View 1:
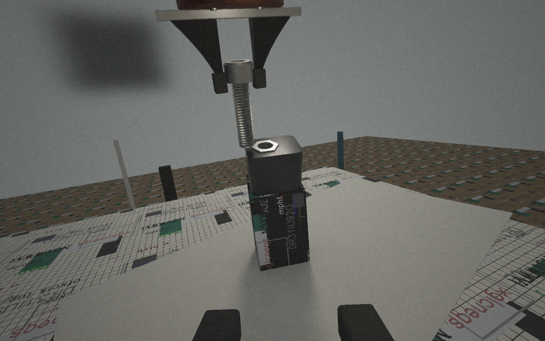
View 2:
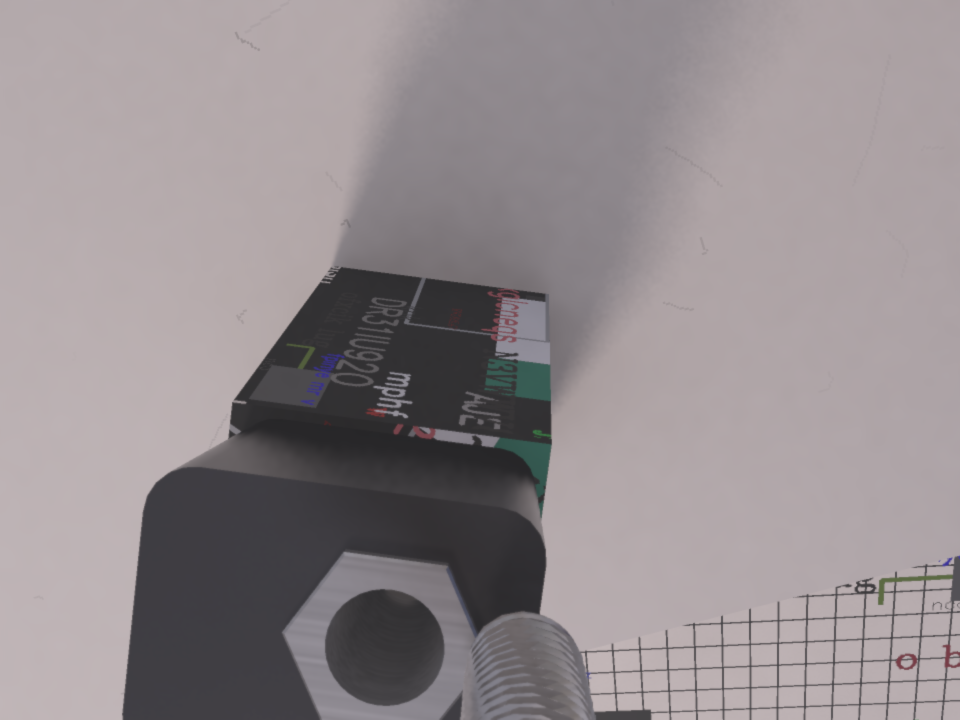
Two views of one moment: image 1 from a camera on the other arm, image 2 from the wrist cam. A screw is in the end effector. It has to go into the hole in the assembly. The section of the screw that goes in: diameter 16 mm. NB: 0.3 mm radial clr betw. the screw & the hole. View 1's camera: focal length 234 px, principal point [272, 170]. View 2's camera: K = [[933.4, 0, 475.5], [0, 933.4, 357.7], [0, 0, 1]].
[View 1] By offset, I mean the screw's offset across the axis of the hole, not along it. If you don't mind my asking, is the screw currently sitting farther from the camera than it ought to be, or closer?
closer
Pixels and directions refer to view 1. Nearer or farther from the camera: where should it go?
farther
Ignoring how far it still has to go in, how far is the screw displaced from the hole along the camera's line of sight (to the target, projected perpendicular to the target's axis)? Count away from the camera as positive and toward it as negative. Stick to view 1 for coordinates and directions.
-3.5 mm
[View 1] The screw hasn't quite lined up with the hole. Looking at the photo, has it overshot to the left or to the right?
It has overshot to the left.
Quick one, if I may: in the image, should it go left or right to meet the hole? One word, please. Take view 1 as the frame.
right
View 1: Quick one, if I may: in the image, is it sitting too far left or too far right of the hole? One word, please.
left
